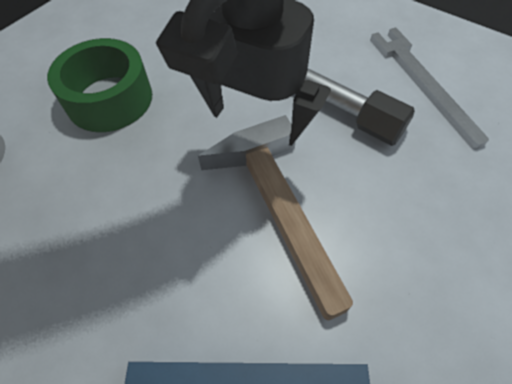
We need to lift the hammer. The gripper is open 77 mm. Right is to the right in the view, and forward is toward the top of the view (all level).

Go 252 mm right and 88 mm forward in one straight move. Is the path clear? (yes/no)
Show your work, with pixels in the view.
Path of the gripper's tip: (255, 126) to (488, 61)
Height above the table: 53 mm to 53 mm
Nothing is in the way.
Answer: yes
